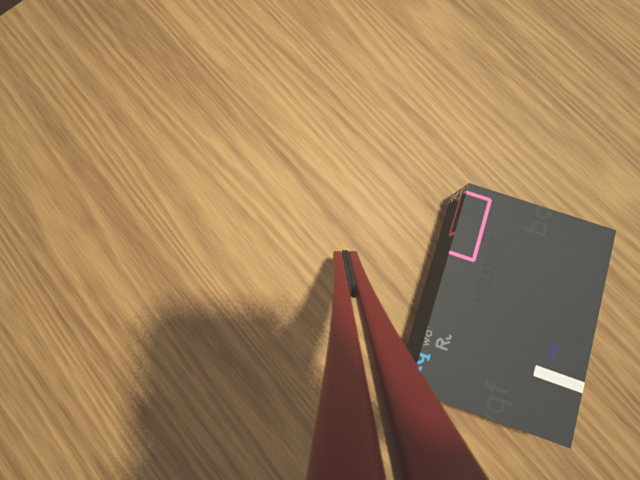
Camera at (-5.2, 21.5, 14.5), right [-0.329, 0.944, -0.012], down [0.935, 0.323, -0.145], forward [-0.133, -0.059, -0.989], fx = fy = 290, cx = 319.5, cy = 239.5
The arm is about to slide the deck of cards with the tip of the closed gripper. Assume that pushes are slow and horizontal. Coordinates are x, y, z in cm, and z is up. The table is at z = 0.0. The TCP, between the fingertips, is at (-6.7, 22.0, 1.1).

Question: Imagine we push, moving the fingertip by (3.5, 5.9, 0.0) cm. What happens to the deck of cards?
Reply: It slides, and turns counterclockwise by about 25° (seen from above).

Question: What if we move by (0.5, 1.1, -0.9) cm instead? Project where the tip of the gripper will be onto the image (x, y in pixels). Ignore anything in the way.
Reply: (360, 274)
